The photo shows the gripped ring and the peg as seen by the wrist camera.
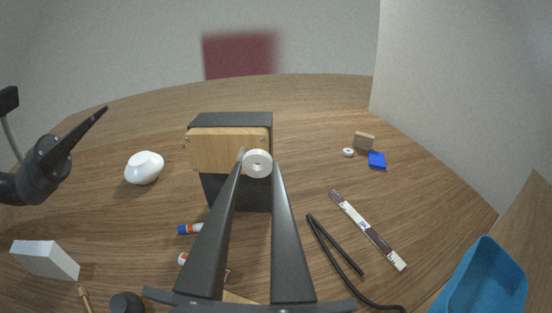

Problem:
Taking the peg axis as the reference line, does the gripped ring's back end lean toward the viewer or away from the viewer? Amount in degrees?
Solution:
2° away
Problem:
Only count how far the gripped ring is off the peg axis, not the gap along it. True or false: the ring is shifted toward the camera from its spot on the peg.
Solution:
True
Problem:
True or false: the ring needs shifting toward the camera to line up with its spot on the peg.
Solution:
False
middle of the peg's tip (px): (240, 160)
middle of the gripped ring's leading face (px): (257, 161)
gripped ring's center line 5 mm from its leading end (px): (257, 165)
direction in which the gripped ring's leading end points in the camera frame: [0.00, -0.60, 0.80]
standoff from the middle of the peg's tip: 23.9 mm
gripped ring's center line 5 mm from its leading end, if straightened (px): (256, 164)
